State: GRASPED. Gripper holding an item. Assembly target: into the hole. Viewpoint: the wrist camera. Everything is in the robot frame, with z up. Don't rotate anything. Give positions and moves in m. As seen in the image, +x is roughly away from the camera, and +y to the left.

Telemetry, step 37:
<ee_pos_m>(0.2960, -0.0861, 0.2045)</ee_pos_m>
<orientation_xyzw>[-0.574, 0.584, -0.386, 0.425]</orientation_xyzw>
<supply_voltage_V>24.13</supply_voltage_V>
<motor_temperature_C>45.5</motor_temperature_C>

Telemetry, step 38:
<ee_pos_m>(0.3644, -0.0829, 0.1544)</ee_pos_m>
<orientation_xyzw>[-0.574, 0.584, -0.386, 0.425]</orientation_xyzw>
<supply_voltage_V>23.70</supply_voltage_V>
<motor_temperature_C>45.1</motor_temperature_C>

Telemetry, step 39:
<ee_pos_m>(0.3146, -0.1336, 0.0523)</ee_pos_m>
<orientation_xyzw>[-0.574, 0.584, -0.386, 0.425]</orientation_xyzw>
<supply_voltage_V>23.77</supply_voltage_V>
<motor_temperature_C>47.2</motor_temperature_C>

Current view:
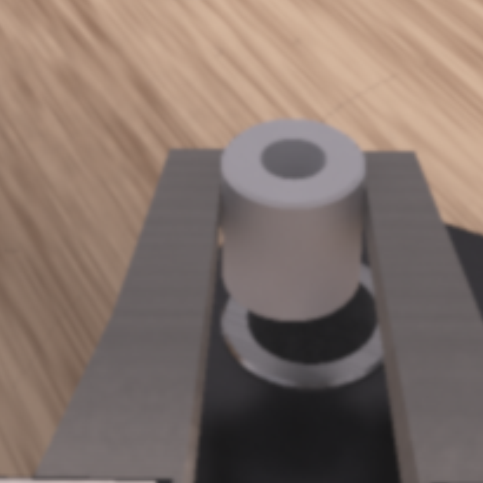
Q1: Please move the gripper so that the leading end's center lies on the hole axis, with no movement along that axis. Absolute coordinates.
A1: (0.3195, -0.1355, 0.0523)
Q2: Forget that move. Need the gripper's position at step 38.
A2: (0.3644, -0.0829, 0.1544)
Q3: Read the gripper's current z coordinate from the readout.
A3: 0.0523
